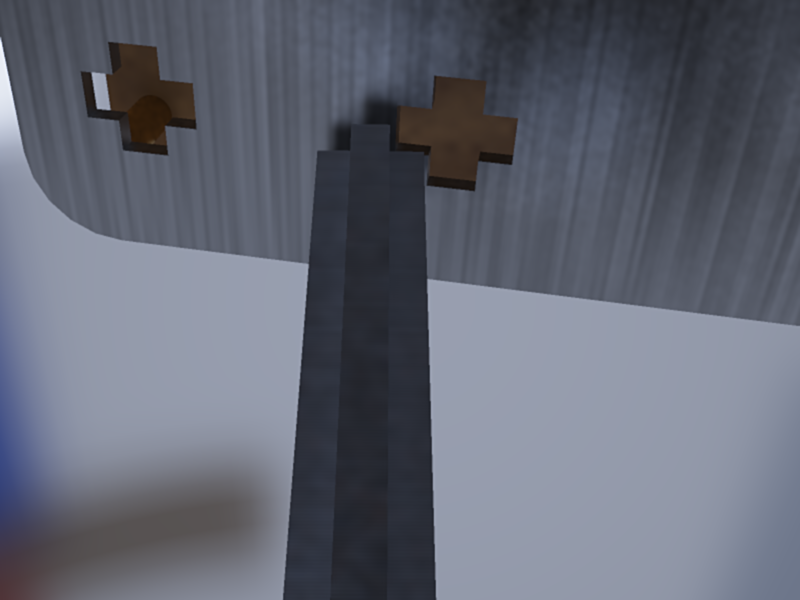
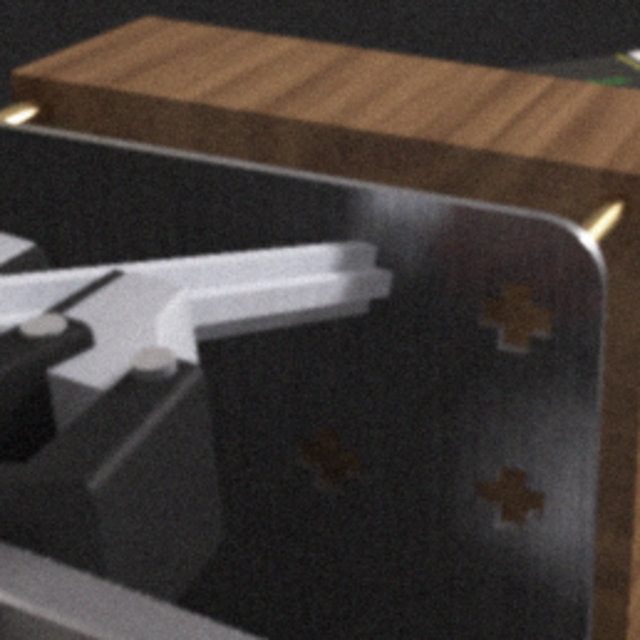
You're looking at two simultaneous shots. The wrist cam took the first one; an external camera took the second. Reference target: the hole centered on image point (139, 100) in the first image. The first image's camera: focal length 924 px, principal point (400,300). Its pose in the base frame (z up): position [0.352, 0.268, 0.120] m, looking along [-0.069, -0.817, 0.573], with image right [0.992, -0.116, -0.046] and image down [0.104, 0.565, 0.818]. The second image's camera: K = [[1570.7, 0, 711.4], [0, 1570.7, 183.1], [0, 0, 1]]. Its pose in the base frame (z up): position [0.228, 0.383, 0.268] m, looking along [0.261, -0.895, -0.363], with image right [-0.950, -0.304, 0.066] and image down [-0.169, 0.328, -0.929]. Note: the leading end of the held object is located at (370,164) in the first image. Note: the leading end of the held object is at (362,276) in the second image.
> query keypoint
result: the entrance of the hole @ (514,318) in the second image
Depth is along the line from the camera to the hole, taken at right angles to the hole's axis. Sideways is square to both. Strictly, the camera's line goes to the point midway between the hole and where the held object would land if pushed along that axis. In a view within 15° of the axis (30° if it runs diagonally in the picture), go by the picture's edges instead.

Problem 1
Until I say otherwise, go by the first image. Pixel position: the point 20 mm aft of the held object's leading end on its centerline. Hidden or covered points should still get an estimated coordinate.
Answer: (366,323)
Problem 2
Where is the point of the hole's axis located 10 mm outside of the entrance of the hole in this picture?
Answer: (98,141)
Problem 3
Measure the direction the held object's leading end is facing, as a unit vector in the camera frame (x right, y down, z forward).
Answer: [0.00, -0.78, 0.62]
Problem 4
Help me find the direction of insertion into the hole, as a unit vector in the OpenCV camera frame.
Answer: [0.16, -0.56, 0.81]
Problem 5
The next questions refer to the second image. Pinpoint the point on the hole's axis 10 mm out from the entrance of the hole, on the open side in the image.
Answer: (489,345)
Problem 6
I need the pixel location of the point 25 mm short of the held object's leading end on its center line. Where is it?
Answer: (257,290)
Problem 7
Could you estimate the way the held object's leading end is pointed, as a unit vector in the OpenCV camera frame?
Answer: [0.39, -0.03, 0.92]
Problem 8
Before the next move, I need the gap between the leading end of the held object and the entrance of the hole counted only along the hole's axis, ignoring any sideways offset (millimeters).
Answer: 2.0
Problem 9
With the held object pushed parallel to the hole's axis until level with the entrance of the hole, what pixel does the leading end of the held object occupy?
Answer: (368,271)
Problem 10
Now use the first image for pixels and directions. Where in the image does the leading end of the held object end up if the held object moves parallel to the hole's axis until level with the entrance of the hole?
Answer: (374,156)
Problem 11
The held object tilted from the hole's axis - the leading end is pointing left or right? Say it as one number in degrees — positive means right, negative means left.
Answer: -9
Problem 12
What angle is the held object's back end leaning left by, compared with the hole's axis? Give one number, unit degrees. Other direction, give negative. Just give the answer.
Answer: -9
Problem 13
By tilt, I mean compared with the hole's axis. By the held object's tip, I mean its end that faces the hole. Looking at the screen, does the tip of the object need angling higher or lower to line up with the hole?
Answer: Lower
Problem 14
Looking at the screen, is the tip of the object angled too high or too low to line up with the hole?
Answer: Too high
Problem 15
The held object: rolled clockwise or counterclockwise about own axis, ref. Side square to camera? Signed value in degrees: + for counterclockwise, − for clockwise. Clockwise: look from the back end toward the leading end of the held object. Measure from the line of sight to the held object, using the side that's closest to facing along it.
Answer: 1
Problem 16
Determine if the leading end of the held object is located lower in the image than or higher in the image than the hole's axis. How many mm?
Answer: 4.4 mm lower
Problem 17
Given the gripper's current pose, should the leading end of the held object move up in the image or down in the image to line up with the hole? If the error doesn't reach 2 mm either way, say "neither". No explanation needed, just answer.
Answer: Up
